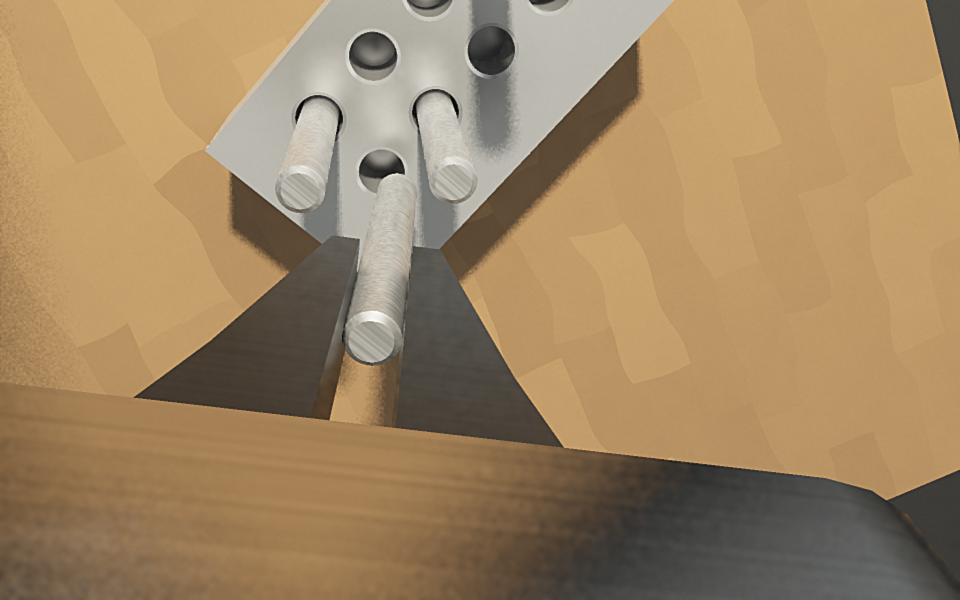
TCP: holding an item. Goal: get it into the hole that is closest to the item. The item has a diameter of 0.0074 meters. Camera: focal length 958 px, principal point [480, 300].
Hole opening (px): [381, 172]
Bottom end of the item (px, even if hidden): [397, 191]
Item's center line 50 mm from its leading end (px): [380, 288]
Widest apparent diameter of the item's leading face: 30 px
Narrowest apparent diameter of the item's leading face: 28 px
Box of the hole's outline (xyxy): [358, 150, 404, 195]
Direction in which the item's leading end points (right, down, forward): [-0.03, -0.38, 0.93]
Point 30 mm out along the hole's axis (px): [382, 218]

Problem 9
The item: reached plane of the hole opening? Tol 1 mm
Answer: No
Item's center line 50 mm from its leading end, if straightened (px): [404, 292]
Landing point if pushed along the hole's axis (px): [396, 171]

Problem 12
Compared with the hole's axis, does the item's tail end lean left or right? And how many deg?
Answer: Left, 4°

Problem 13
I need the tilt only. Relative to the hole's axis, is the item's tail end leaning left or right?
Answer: Left

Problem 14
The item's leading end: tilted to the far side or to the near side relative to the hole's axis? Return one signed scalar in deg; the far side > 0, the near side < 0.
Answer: 1

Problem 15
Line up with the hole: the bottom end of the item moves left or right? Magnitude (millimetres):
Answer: Left, 2.9 mm

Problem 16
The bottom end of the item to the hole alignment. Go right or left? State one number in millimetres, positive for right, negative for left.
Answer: -2.9

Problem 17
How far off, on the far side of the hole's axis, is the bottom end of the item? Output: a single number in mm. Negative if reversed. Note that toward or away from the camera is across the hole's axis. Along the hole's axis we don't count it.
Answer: -0.3
